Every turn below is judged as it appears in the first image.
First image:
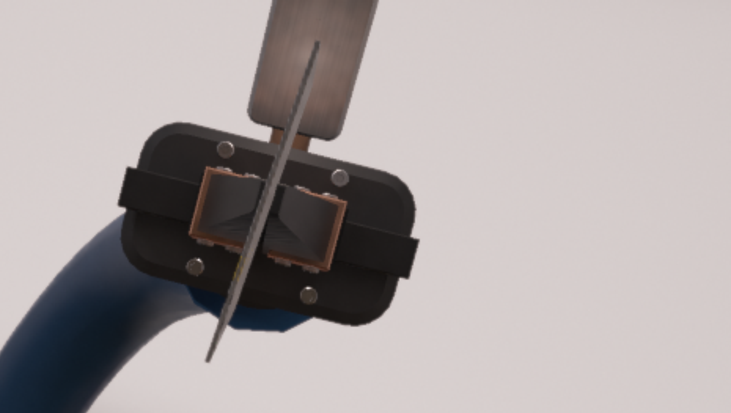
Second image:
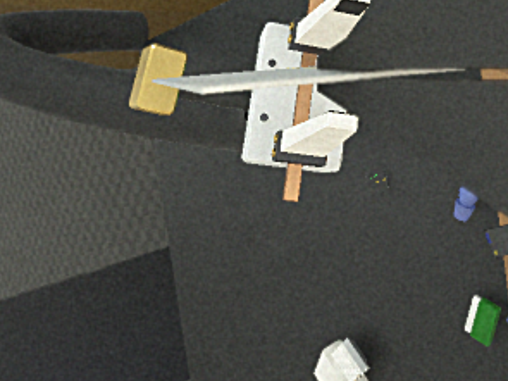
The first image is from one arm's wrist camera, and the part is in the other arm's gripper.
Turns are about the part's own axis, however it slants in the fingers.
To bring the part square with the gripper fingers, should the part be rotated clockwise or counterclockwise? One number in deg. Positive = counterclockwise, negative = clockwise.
5
